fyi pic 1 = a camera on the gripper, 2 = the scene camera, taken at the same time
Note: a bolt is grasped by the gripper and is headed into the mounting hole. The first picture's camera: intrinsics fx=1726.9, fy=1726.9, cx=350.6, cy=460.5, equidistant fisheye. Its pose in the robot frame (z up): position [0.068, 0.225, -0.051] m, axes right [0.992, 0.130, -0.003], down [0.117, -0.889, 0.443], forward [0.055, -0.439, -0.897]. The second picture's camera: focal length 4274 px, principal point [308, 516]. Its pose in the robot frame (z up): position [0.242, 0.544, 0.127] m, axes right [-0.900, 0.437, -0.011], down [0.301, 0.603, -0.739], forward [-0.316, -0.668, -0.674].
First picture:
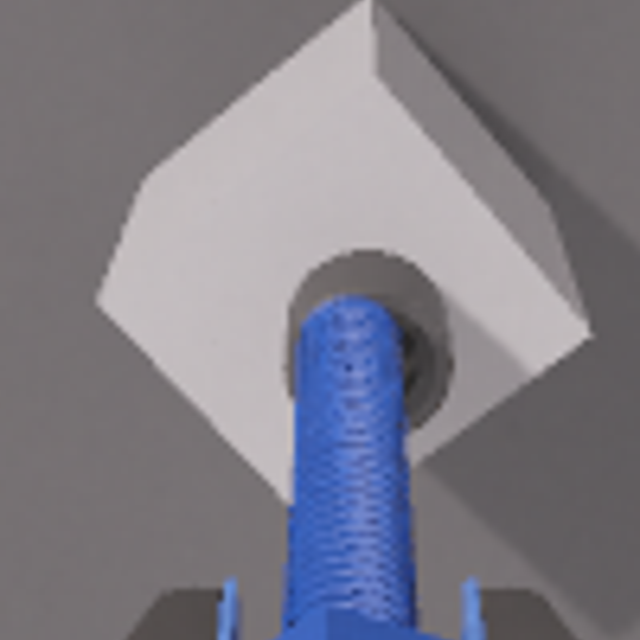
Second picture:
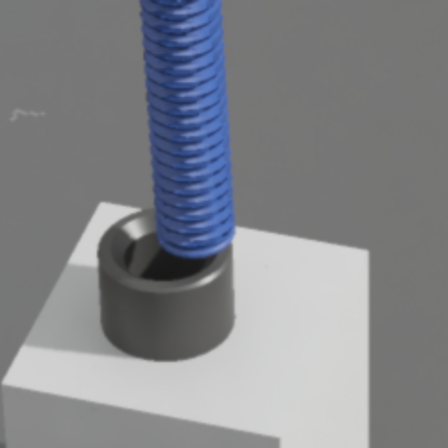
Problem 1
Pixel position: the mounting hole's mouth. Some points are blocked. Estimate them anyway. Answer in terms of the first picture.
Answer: [368, 369]
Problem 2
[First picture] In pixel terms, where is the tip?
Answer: [350, 340]
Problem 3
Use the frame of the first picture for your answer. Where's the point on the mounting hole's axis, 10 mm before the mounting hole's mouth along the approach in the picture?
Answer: [369, 410]
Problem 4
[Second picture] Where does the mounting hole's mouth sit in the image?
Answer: [164, 247]
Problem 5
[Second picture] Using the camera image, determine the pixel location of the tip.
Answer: [196, 236]
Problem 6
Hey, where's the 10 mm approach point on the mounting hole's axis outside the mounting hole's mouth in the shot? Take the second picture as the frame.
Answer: [162, 184]
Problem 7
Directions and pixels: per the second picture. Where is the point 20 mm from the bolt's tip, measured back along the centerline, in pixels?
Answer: [187, 103]
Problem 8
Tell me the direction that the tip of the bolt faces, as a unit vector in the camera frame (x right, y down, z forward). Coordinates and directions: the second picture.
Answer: [0.04, 0.76, 0.65]
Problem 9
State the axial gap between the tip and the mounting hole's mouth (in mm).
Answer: 4
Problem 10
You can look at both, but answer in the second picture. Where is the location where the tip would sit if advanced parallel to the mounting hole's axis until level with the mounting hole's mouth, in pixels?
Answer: [197, 261]
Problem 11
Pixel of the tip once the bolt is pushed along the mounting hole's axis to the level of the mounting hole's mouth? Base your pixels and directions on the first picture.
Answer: [350, 324]
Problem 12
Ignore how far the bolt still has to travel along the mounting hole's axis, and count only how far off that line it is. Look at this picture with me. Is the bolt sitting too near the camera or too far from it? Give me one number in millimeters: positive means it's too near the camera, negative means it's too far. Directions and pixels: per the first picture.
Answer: +5 mm
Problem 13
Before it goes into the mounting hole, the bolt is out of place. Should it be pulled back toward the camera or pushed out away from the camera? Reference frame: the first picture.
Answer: Pushed out
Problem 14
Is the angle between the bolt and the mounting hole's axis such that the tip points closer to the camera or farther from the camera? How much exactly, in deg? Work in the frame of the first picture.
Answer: 2° closer
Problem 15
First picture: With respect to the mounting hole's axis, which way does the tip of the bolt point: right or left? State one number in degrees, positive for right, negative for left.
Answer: 0
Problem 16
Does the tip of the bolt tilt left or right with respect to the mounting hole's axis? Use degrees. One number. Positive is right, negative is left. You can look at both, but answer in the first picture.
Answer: 0
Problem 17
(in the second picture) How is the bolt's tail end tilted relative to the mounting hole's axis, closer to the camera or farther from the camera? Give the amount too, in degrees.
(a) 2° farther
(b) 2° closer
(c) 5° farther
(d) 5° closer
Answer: a
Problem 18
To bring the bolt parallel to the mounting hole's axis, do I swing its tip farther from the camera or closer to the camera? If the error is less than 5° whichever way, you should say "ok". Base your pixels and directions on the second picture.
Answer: ok
